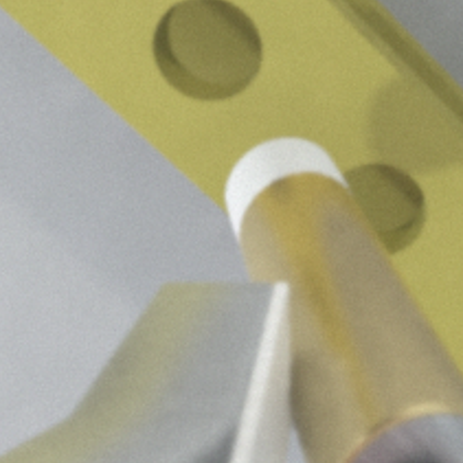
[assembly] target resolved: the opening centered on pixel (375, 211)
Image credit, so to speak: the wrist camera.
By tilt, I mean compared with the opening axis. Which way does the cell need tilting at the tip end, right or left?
Right
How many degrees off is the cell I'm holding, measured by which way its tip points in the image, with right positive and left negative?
-20°
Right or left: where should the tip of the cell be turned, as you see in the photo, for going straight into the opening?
right
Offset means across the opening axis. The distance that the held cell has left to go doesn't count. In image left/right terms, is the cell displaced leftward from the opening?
Yes
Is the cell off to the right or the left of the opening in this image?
The left
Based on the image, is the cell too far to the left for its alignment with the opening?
Yes
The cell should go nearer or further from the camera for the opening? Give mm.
Further, 6.2 mm.
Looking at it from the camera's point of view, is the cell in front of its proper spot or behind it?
front
